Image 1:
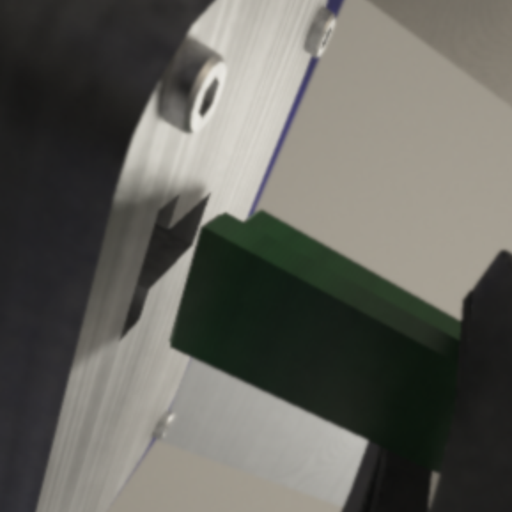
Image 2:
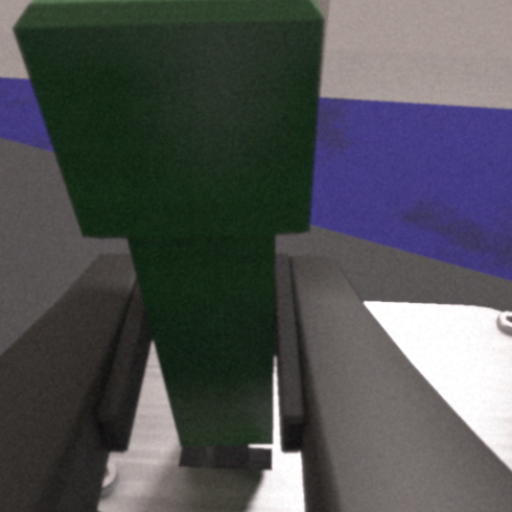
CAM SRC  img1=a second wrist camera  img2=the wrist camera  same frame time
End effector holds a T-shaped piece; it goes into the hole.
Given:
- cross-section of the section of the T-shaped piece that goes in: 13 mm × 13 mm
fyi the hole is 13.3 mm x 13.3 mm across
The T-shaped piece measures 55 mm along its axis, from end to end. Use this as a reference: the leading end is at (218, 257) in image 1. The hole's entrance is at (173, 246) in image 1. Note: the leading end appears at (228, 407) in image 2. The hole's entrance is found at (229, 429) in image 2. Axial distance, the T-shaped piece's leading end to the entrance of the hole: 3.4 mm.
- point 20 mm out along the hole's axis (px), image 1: (380, 348)
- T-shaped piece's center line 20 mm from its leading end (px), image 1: (412, 359)
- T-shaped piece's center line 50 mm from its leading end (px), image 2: (189, 46)
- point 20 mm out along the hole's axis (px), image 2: (226, 330)
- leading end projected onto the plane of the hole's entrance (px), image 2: (228, 421)
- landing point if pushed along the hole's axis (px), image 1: (180, 238)

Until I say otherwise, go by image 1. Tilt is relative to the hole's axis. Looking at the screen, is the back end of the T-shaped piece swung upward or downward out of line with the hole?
downward

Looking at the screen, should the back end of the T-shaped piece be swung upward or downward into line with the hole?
upward

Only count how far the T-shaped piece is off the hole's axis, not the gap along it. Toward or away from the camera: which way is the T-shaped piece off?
Away from the camera

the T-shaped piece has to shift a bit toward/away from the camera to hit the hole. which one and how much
toward, 1.2 mm

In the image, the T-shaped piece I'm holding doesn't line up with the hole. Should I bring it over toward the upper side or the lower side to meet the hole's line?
lower

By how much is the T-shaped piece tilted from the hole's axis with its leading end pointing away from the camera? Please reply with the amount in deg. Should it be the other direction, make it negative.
6
